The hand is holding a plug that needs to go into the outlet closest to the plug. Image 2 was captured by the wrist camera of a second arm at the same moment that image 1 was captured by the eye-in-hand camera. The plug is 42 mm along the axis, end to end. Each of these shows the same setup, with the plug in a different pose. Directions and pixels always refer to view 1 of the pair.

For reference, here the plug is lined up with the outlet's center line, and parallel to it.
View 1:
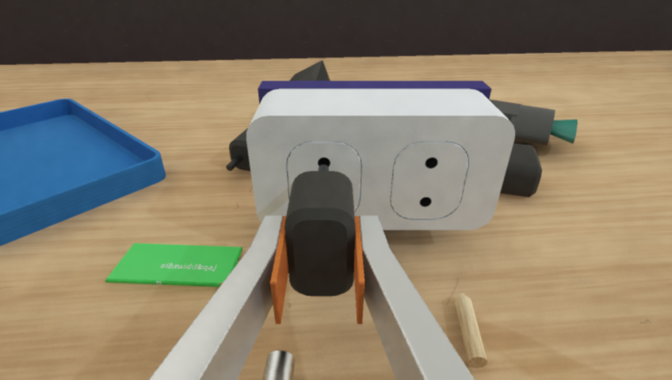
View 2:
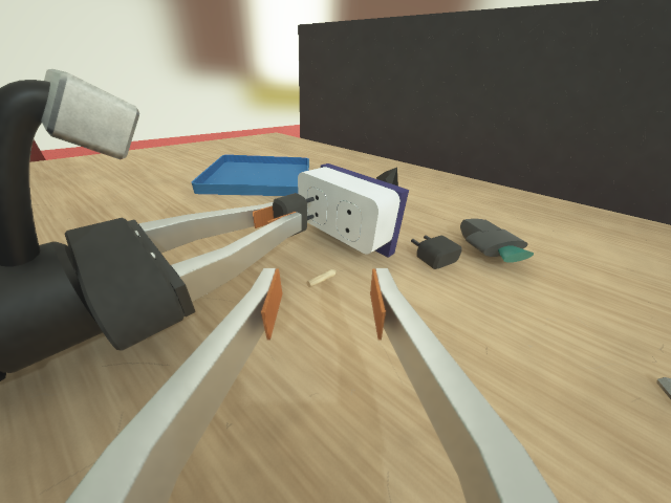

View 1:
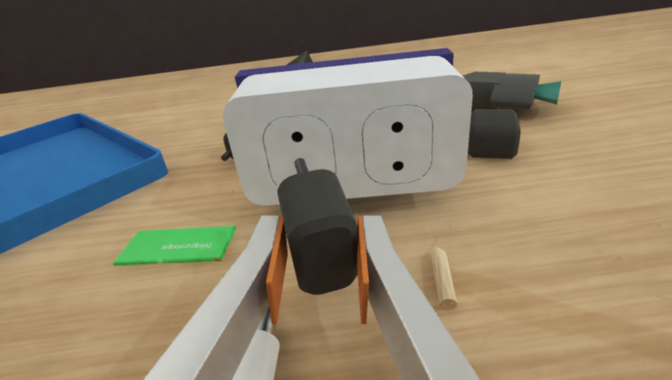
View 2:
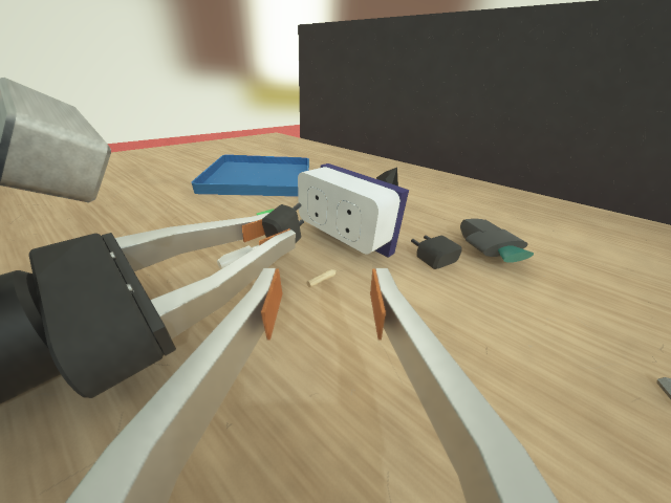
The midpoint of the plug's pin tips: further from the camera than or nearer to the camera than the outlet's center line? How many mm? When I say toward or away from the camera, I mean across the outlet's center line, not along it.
Nearer, 1.3 mm
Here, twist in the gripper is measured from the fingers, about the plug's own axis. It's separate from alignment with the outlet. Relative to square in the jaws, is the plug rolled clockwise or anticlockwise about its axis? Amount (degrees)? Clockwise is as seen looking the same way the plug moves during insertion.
Anticlockwise, 4°
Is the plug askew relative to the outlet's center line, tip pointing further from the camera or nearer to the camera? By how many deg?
Nearer, 6°

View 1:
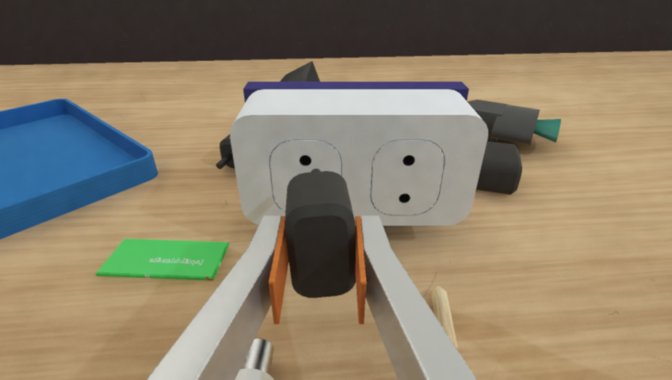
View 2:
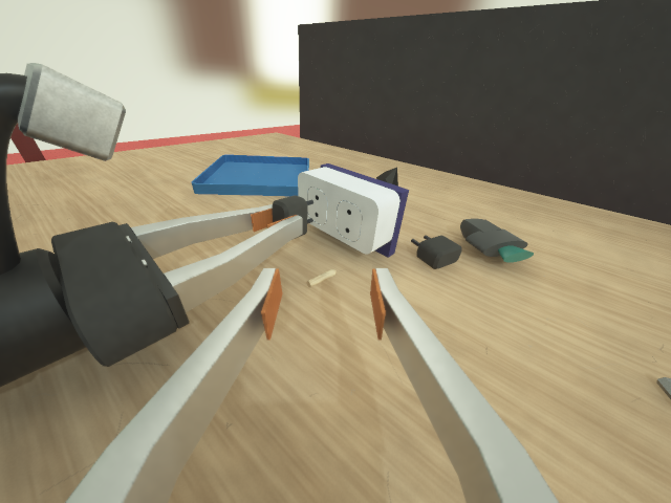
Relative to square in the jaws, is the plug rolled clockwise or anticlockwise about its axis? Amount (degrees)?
Anticlockwise, 3°
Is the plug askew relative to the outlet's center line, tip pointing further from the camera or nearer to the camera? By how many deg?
Further, 4°
